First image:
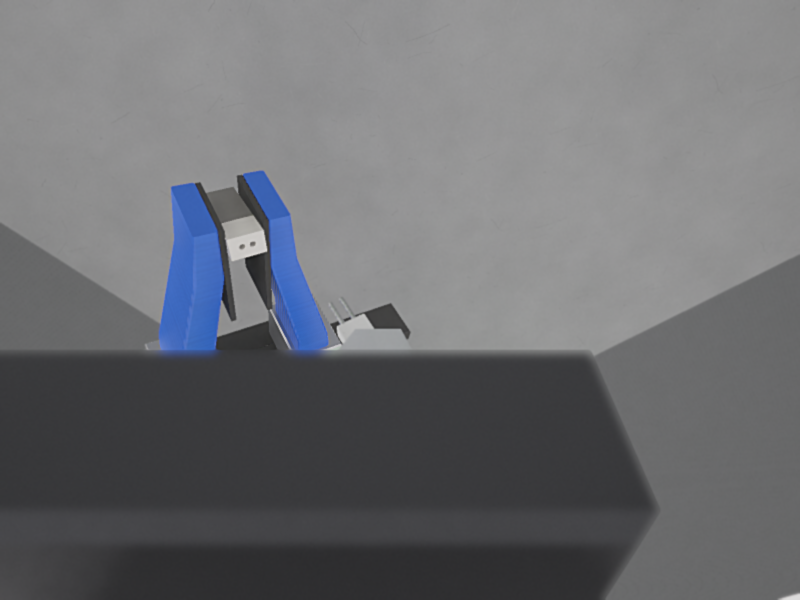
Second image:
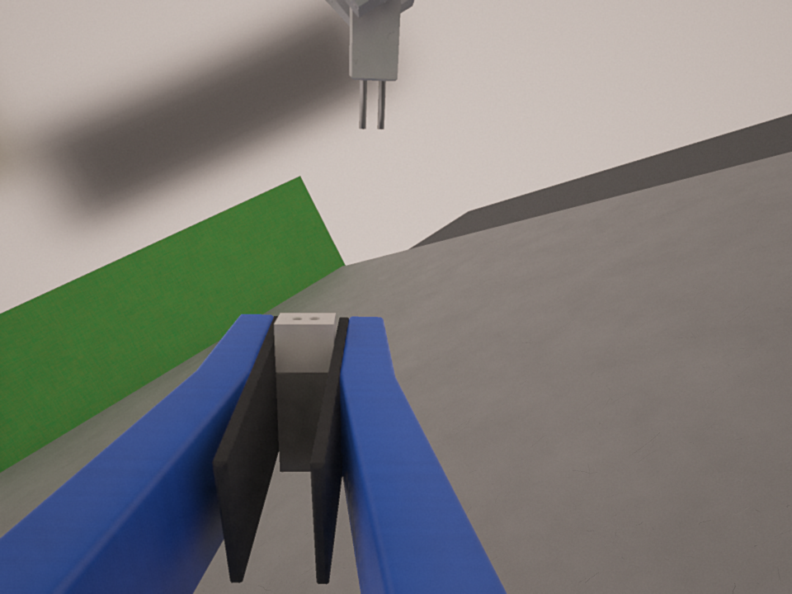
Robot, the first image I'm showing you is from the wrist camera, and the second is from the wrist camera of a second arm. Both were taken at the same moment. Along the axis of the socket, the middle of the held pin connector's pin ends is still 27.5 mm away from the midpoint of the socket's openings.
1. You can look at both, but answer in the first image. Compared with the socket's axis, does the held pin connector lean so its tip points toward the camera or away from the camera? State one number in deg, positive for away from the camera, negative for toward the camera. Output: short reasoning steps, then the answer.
If it were straight, the held pin connector would be seen about 46° from end-on
It's seen about 57° from end-on
Its rear end leans 57 - 46 = 11° away from the camera, so its tip points toward the camera
Final answer: -11
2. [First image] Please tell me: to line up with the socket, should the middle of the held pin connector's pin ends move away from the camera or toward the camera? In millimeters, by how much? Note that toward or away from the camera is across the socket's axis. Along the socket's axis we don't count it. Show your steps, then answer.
The first image: tip at (335, 301), socket at (247, 245)
The second image: tip at (371, 128), socket at (306, 318)
Let g be the gap along the axis, d the offset away from the first image's camera, and s the offset to the right in the first image
s ≈ 9.1 mm
In the first image it looks 18.4 mm out along the axis: 0.58 g + 0.81 d - 0.05 s = 18.4
In the second image it looks 26.1 mm out along the axis: 0.96 g - 0.27 d + 0.07 s = 26.1
Solving: g = 27.5 mm, d = 3.6 mm
Final answer: 3.6 mm toward
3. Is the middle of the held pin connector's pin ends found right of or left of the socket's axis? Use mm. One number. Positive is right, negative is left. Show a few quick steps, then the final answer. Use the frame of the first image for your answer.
Tip at (335, 301), socket at (247, 245)
Gap along the axis ≈ 27.5 mm
Pushed straight in, it lands at (287, 235)
Its miss has a component of 38.3 px right
Scale that way ≈ 4.22 px/mm
Offset = 38.3 / 4.22 = 9.1 mm
Final answer: 9.1
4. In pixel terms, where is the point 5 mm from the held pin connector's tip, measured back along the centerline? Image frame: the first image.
(346, 318)
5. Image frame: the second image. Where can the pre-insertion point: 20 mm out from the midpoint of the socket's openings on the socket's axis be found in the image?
(302, 183)
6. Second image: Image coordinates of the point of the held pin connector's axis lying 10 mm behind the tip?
(373, 51)
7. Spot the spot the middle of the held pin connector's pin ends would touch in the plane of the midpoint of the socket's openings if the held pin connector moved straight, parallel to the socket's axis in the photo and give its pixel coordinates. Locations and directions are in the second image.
(371, 319)
